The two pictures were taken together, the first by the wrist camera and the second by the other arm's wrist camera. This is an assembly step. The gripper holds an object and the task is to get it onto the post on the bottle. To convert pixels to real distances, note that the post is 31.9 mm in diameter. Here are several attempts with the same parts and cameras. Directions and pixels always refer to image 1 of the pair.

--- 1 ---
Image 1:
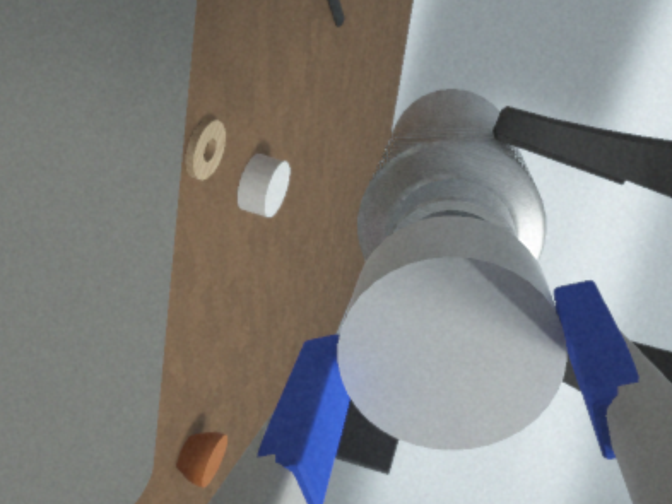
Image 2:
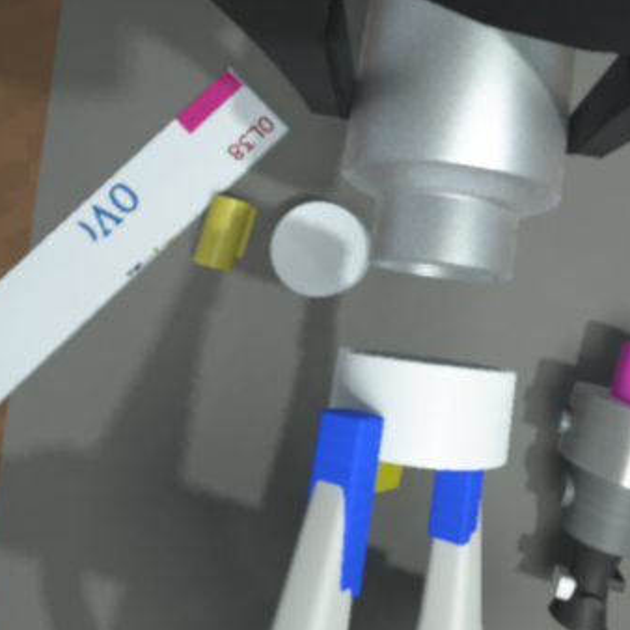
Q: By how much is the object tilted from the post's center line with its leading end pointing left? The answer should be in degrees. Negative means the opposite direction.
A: 0

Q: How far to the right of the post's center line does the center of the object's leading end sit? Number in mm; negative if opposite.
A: 0.0

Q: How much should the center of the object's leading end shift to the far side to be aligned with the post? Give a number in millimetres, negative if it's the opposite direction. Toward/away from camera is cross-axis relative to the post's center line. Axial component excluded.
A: 0.0
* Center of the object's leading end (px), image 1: (452, 305)
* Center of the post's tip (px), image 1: (452, 263)
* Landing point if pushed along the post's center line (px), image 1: (452, 263)
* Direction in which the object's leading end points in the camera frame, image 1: [0.00, -0.36, 0.93]
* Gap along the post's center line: 18.9 mm

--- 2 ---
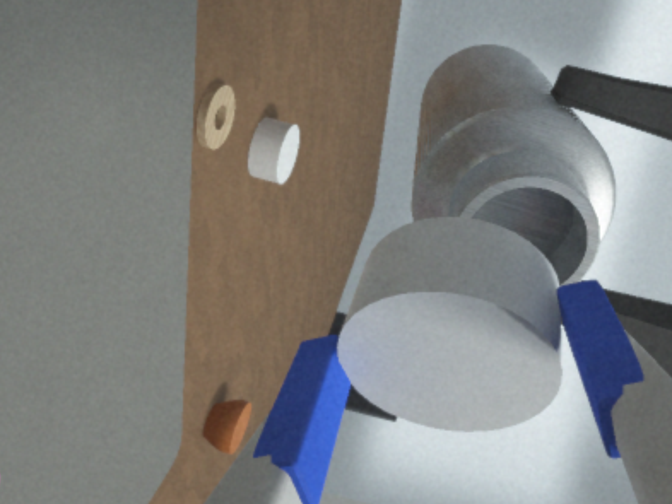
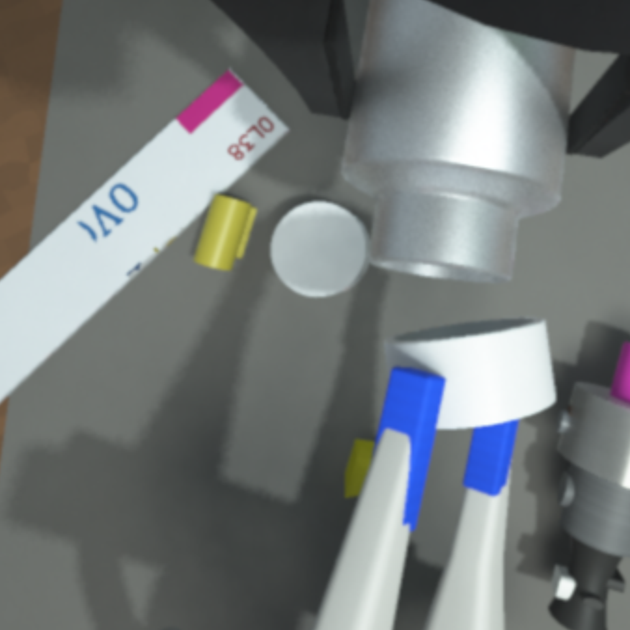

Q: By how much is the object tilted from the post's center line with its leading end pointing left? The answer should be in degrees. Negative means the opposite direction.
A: -11

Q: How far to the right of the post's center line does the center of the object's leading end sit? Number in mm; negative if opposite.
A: -14.5

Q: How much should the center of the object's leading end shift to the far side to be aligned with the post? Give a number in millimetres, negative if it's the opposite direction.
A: -1.5
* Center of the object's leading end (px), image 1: (460, 292)
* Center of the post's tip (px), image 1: (525, 244)
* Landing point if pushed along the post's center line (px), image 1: (458, 262)
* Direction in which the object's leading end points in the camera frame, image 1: [0.13, -0.62, 0.77]
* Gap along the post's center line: 11.3 mm

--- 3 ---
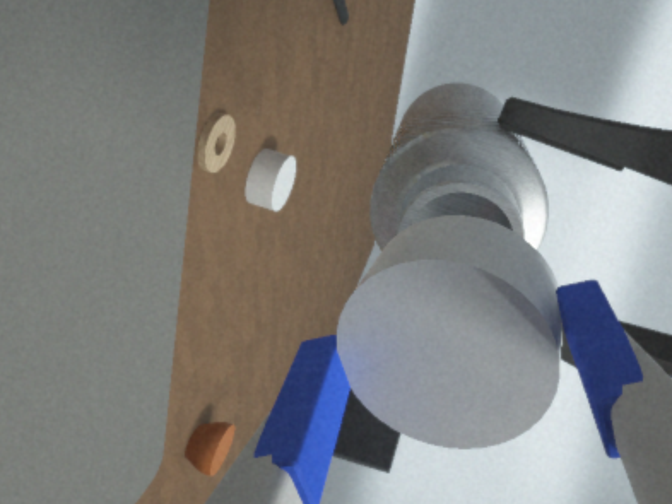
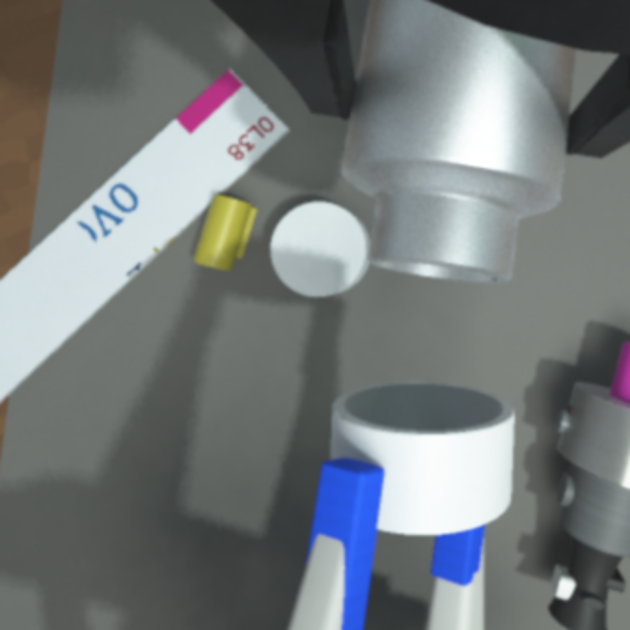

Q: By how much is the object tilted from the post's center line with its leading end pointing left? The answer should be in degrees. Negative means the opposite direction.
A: -11

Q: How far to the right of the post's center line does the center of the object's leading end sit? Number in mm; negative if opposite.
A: 0.1

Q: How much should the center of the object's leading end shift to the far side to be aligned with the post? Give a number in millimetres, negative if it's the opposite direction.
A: -0.7
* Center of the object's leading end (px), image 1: (463, 304)
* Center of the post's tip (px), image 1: (460, 243)
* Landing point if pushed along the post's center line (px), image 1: (461, 245)
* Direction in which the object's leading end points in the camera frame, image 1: [0.19, -0.39, 0.90]
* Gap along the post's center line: 28.2 mm

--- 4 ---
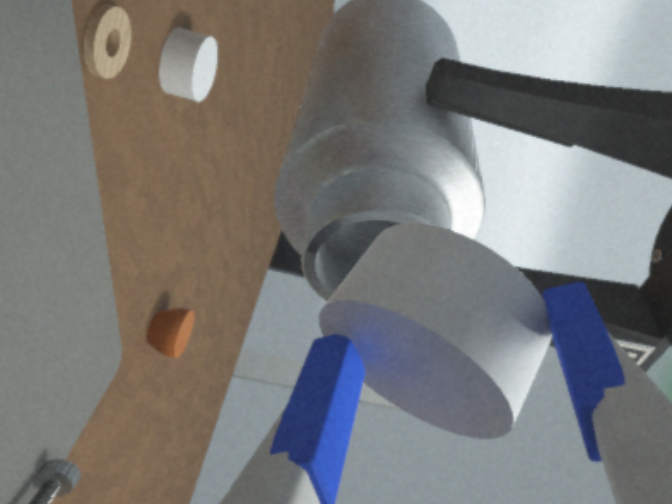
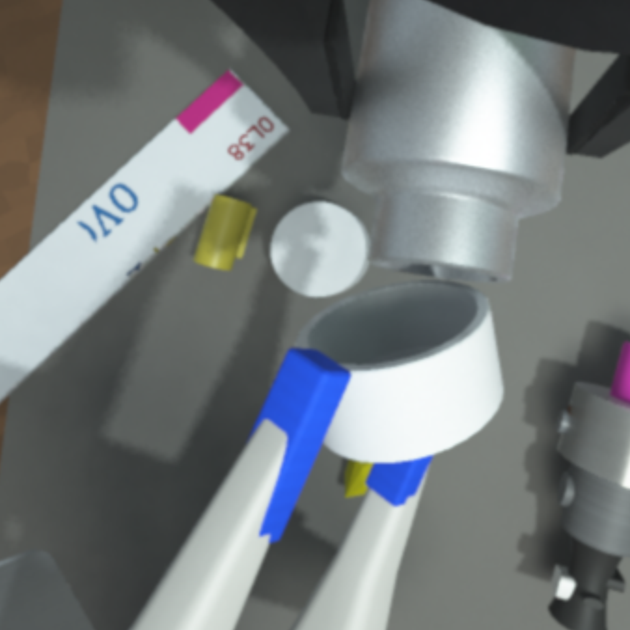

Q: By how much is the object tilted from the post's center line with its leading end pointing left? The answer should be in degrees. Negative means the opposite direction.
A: -30

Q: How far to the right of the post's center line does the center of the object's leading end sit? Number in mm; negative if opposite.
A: 15.7

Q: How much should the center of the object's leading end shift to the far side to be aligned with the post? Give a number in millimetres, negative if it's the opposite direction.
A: 3.5
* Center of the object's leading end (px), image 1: (458, 295)
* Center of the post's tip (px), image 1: (378, 268)
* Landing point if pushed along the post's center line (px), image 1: (454, 254)
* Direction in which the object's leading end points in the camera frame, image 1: [0.45, -0.67, 0.59]
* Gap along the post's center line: 11.6 mm

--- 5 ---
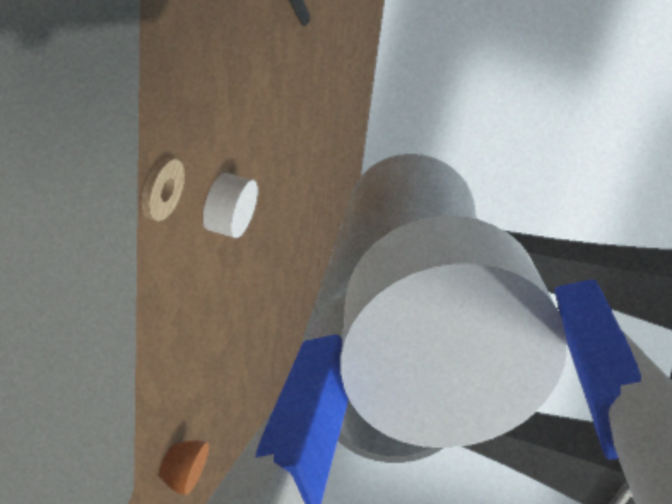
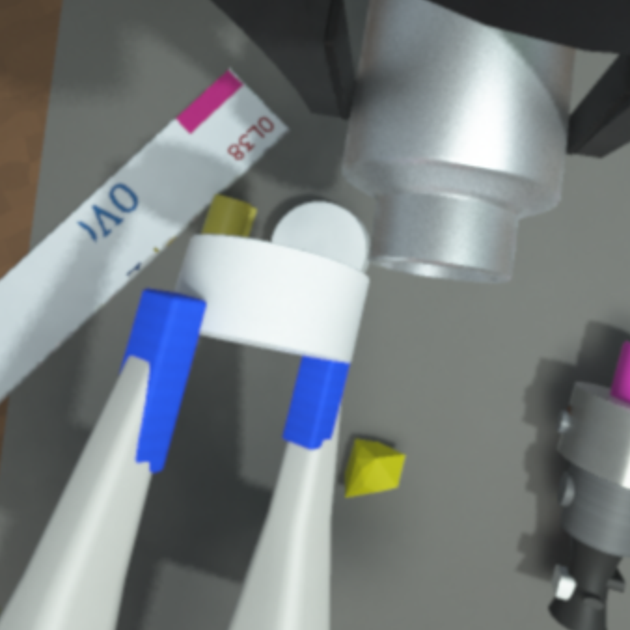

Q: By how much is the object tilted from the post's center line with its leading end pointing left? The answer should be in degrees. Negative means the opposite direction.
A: 6

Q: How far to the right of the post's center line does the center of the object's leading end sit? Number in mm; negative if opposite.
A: 9.3

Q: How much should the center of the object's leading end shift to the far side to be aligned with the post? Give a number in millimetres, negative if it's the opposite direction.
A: 32.6
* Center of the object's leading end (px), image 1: (444, 303)
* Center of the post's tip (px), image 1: (394, 415)
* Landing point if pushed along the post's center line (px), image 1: (443, 296)
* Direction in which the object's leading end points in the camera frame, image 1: [-0.13, -0.41, 0.90]
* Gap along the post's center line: 2.2 mm

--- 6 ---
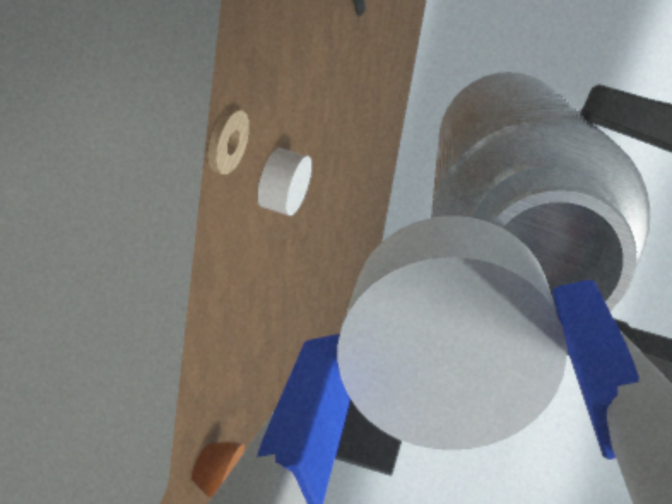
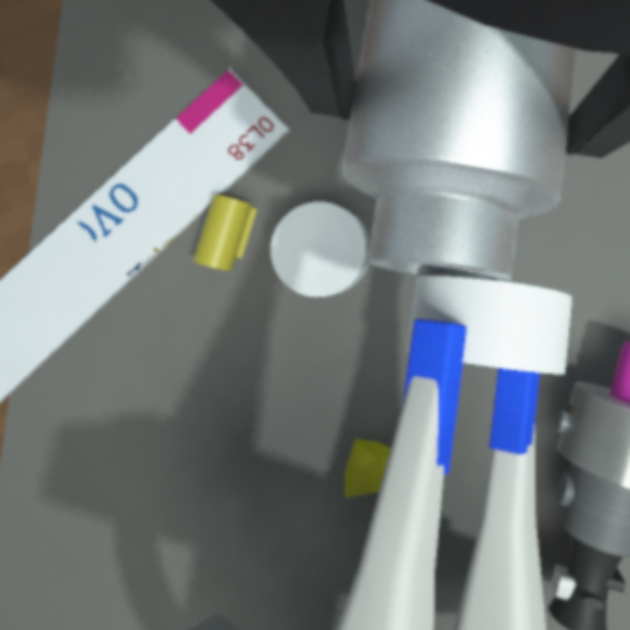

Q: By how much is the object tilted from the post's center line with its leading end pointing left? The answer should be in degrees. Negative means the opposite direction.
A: 0

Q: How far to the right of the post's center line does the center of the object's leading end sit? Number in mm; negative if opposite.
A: -21.0

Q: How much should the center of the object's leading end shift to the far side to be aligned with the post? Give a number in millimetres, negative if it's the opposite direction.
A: -4.5
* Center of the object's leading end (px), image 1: (451, 305)
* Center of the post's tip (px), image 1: (554, 266)
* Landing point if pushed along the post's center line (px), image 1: (451, 304)
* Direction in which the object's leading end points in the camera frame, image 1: [0.00, -0.36, 0.93]
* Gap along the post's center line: 0.4 mm
